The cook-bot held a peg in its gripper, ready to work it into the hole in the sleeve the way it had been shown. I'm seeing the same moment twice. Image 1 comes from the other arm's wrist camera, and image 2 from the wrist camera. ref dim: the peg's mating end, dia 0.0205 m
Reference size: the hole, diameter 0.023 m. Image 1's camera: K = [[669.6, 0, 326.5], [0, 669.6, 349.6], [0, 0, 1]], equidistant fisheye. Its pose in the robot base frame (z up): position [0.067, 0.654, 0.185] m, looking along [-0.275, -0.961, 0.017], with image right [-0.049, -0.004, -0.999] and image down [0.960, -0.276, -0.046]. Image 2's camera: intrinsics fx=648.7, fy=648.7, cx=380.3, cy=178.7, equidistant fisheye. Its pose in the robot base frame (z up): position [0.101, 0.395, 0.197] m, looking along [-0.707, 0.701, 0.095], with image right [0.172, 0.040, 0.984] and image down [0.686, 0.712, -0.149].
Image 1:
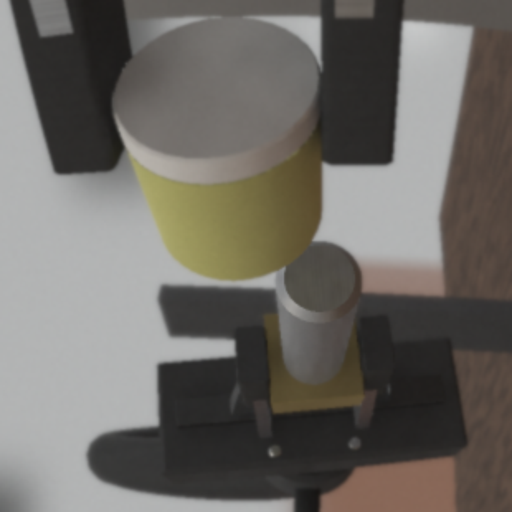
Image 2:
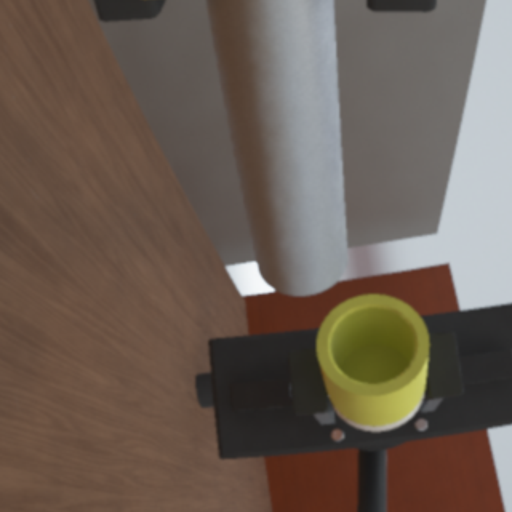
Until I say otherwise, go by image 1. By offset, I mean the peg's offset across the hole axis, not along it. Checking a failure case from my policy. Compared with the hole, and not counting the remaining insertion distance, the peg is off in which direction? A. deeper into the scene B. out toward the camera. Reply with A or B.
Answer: A
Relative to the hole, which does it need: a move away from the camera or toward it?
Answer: toward
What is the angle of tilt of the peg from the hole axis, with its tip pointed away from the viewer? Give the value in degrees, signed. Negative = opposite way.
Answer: -8.7
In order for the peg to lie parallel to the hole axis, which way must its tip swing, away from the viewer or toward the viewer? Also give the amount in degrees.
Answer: Away, 8.7°
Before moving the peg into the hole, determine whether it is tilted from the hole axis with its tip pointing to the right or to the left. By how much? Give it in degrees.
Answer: Right, 1.1°
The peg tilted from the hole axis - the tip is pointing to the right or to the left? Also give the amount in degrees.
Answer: Right, 1.1°
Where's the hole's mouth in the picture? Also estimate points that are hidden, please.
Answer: (239, 208)
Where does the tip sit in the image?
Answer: (319, 277)
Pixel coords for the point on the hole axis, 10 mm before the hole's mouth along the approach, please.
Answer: (245, 237)
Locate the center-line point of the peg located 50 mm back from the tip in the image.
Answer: (315, 335)
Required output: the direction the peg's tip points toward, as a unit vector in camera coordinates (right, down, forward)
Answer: [0.04, -0.24, -0.97]
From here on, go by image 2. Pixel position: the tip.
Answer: (302, 265)
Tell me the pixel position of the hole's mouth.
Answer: (372, 343)
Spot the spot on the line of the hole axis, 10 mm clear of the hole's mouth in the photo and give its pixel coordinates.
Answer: (371, 327)
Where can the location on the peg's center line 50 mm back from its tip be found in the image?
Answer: (278, 79)
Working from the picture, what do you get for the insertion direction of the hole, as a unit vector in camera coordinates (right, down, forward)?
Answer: [0.02, 0.63, 0.78]
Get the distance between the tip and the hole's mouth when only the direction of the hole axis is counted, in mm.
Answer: 35.7 mm
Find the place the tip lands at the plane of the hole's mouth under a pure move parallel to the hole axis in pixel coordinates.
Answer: (319, 332)
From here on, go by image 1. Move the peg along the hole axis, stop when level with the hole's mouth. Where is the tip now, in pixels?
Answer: (317, 185)
